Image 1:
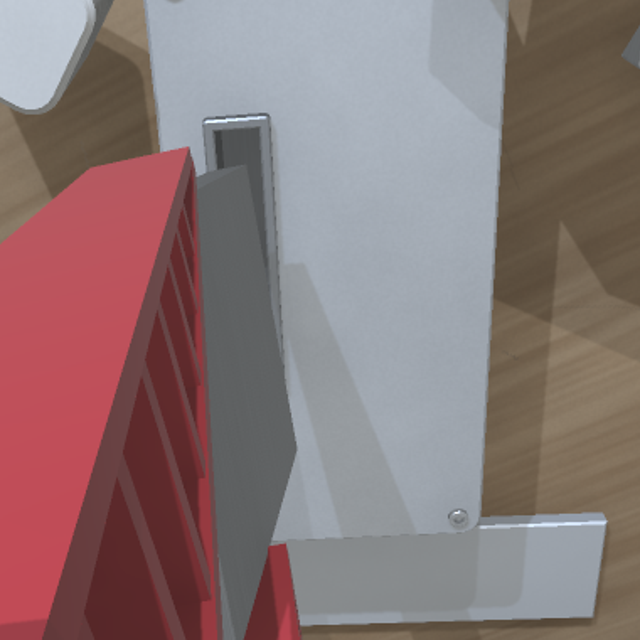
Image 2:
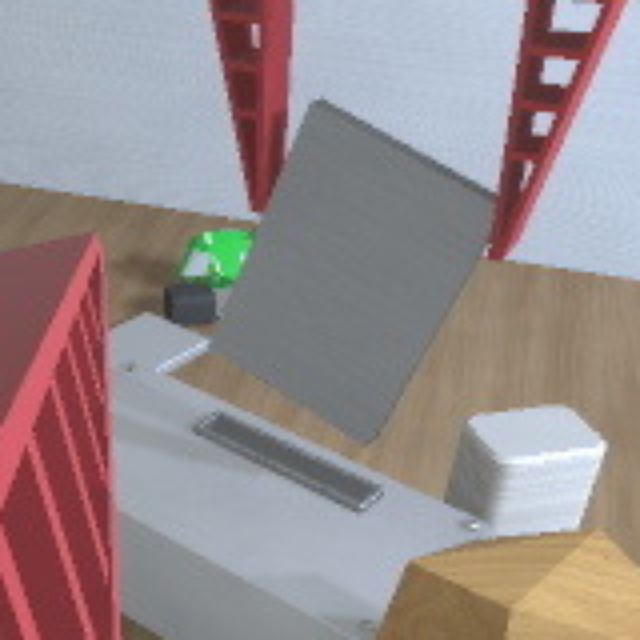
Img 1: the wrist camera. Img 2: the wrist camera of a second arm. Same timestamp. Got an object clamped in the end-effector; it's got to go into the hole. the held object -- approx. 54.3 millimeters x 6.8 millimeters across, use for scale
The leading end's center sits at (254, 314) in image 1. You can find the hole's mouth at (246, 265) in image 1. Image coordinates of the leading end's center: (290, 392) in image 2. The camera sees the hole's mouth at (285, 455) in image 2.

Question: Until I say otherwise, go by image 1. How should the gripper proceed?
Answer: Tilt the object's back end 8.1° to the right and 13.5° further from the camera, pivoting on its leading end. Twist it 7.6° clockwise, as seen from its back end. Move the object 1.6 mm to the left. Then push it straight in.
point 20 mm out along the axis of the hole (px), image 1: (246, 307)
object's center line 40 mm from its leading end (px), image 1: (218, 371)
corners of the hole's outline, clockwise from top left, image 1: (214, 131), (259, 128), (275, 382), (235, 385)
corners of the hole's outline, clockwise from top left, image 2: (201, 424), (219, 413), (375, 487), (359, 500)
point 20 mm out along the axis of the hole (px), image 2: (294, 397)
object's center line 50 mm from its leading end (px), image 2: (366, 238)
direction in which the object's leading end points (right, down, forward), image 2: [-0.29, 0.71, 0.64]
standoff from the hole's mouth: 22.2 mm
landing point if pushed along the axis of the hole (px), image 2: (281, 456)
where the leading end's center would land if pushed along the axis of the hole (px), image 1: (254, 266)
